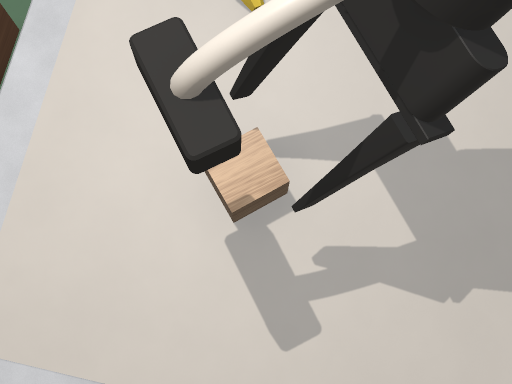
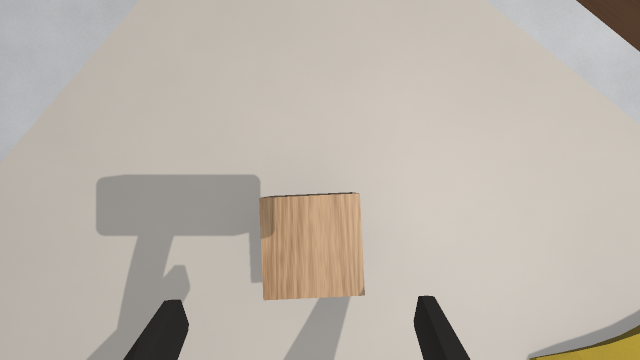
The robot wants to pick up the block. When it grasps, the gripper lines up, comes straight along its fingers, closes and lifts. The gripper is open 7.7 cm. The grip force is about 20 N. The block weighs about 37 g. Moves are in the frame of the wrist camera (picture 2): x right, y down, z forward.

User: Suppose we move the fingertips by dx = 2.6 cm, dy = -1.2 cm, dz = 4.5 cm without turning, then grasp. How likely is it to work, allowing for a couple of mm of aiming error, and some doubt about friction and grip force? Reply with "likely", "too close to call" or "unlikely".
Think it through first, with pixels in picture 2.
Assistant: Open fingertips: (280, 246) and (441, 243)
Their height above the table: 1.7 cm
Way in: a finger hits the block at (275, 292).
Answer: unlikely
